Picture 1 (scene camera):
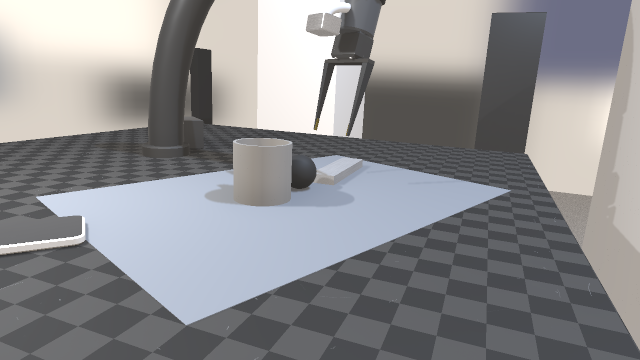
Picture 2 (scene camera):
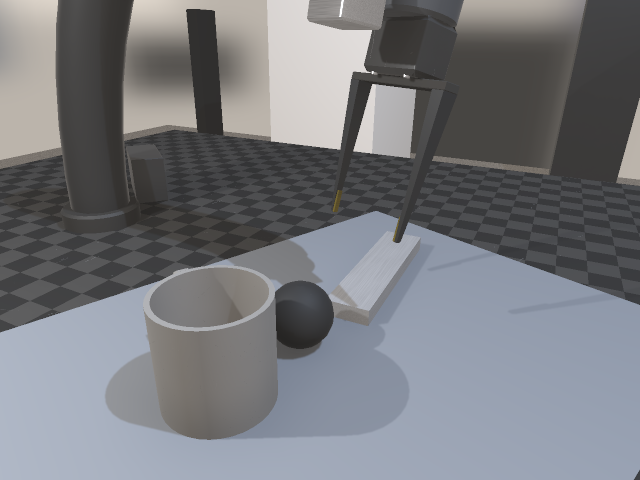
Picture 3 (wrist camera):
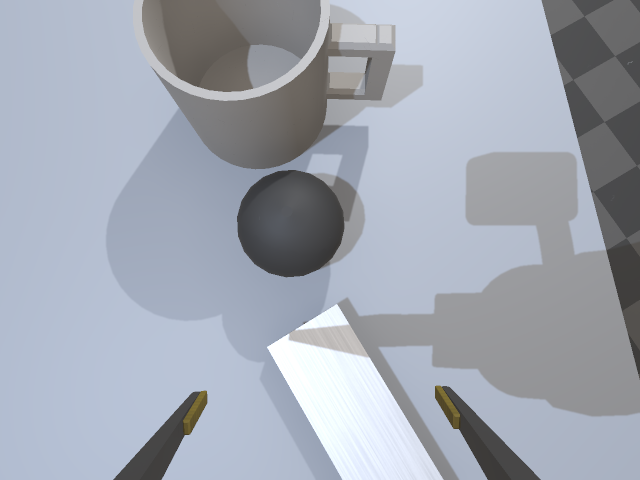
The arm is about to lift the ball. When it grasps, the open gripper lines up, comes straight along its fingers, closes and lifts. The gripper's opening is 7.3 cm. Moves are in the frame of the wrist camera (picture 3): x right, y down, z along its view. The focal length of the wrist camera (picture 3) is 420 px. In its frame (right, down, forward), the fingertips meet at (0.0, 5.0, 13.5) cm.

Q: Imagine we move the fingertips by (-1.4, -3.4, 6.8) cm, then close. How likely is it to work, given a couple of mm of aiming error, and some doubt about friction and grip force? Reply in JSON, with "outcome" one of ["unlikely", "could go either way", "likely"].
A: {"outcome": "unlikely"}
